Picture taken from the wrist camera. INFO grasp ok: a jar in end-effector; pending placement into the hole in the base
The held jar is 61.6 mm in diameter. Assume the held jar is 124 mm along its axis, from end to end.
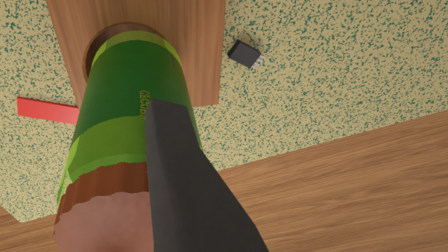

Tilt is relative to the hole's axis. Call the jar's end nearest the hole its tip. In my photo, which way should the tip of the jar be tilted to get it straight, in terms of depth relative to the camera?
Away from the camera
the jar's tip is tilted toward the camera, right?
yes
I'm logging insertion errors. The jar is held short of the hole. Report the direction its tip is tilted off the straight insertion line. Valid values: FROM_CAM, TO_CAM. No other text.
TO_CAM
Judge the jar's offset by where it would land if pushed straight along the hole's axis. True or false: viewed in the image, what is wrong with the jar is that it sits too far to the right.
True
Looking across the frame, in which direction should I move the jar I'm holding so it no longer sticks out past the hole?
To the left.
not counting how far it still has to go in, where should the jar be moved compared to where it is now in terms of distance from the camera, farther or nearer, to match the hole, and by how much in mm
farther, 1.4 mm
